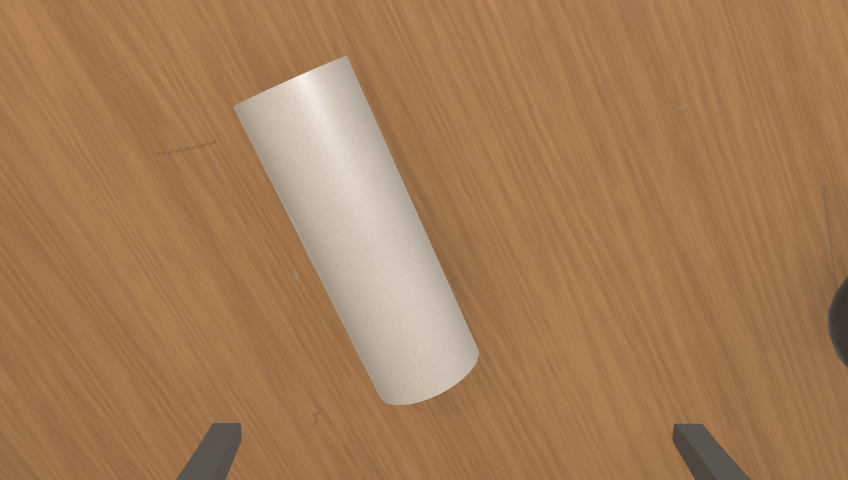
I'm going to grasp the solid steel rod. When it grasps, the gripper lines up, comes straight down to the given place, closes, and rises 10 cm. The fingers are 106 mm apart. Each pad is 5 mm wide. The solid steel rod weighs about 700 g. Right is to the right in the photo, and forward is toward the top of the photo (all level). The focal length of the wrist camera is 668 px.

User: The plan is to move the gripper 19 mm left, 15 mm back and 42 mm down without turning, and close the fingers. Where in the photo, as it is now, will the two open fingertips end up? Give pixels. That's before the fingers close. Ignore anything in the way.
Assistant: (217, 398) and (557, 399)

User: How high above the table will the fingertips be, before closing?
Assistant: 23 mm

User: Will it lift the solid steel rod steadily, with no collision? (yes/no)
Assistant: no
